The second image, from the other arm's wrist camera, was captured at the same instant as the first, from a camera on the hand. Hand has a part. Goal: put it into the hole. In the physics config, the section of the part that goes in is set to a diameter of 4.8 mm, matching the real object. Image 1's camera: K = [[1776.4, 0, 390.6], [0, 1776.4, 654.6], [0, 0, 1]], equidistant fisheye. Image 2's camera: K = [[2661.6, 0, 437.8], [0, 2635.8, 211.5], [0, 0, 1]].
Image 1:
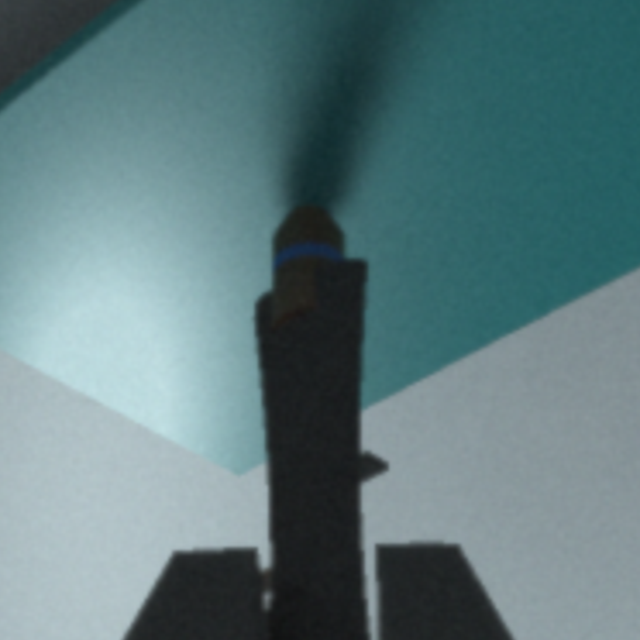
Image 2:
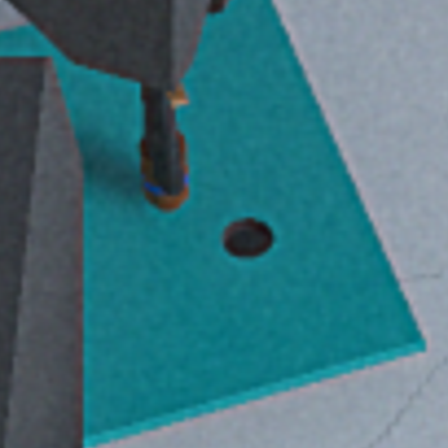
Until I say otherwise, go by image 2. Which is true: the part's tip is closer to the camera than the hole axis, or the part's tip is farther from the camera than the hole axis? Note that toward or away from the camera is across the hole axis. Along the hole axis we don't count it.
farther
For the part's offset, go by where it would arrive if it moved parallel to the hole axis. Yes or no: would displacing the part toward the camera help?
Yes
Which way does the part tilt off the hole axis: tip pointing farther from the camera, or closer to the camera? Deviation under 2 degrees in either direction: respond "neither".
neither
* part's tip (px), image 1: [308, 220]
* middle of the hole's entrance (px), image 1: [293, 308]
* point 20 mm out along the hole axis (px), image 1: [291, 554]
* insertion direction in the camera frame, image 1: [-0.02, -0.89, 0.45]
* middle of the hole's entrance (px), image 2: [247, 238]
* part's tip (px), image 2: [167, 200]
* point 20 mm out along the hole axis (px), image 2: [236, 113]
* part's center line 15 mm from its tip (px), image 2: [158, 106]
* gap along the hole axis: 0 mm
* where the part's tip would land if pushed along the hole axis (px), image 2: [167, 201]
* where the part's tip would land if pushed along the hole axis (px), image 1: [308, 218]
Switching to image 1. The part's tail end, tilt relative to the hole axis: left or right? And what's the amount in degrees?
right, 1.1 degrees
